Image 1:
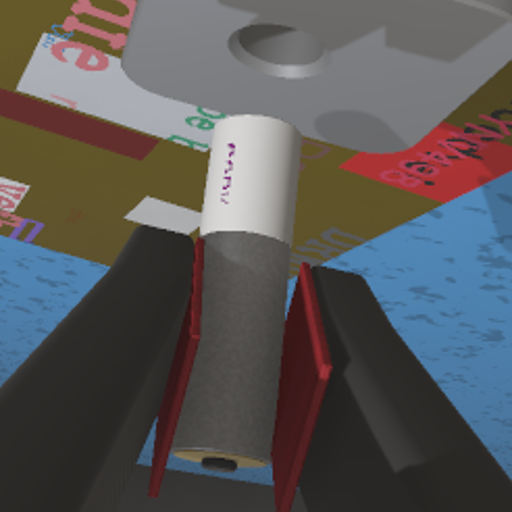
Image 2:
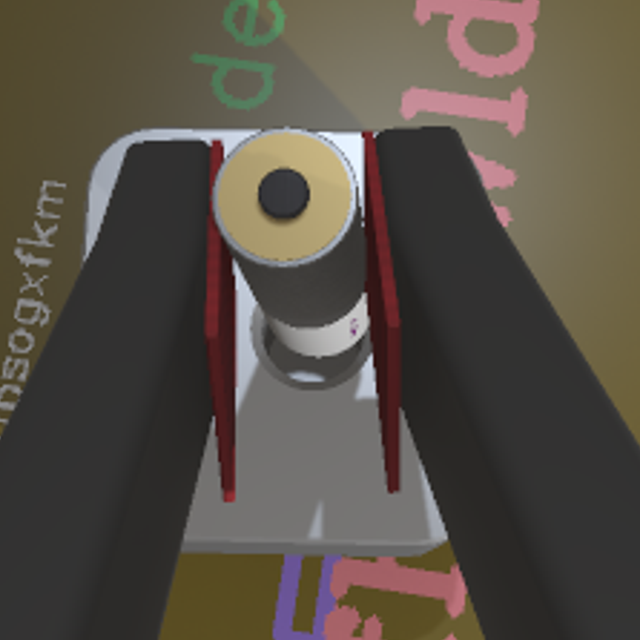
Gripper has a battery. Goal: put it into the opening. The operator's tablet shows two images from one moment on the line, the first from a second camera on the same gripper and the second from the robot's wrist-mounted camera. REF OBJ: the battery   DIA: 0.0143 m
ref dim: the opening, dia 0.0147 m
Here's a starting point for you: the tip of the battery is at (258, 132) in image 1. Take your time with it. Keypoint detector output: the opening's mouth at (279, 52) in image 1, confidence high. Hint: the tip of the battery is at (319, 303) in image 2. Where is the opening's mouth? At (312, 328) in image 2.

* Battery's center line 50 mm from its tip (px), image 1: (219, 459)
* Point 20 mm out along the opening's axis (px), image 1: (258, 160)
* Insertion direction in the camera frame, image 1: [0.18, -0.87, 0.46]
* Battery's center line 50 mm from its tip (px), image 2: (284, 195)
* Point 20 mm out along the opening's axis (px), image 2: (312, 296)
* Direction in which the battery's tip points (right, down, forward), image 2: [0.07, 0.23, 0.97]
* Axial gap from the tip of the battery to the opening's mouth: 15 mm
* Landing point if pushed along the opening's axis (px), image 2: (319, 327)
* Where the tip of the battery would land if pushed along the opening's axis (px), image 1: (274, 51)
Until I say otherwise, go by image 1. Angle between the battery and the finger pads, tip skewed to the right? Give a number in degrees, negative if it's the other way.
-4
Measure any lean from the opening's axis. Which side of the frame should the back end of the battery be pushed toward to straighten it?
Left
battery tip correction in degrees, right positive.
4
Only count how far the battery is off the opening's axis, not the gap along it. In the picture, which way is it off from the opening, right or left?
left
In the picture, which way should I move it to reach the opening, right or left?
right
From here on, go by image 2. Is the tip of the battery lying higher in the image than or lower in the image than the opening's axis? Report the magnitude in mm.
0 mm
